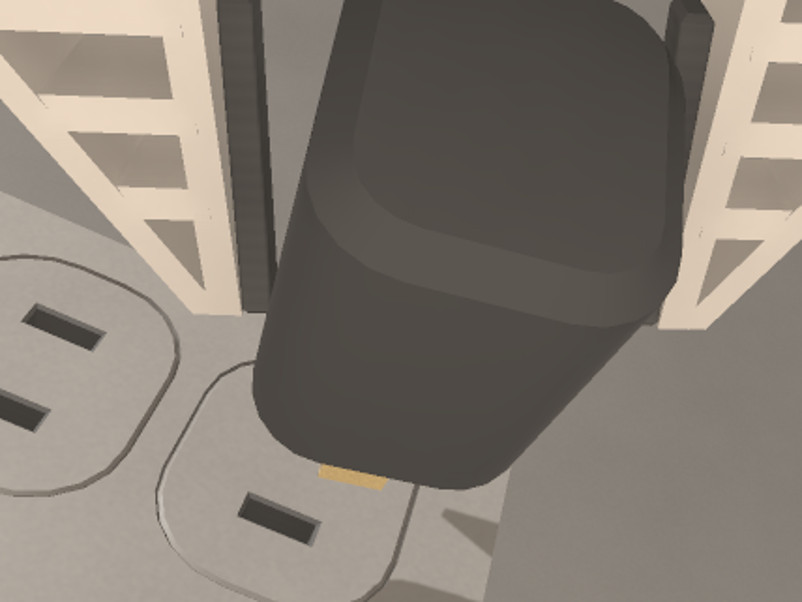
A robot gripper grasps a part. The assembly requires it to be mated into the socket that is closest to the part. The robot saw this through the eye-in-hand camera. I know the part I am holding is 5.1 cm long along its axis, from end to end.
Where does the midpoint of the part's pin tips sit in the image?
(360, 418)
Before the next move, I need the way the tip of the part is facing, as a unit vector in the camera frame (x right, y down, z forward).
[-0.27, 0.44, 0.86]
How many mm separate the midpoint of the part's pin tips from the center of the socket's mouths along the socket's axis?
11.7 mm
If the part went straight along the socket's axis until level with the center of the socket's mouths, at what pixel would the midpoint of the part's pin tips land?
(326, 487)
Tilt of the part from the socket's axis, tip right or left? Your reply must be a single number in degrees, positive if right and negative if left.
0
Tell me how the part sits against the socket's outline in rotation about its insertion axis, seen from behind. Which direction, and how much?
Counterclockwise, 11 degrees
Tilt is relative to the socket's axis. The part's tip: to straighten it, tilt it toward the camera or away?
Toward, by 20°.
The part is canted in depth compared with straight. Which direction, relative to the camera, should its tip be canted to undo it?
Toward the camera
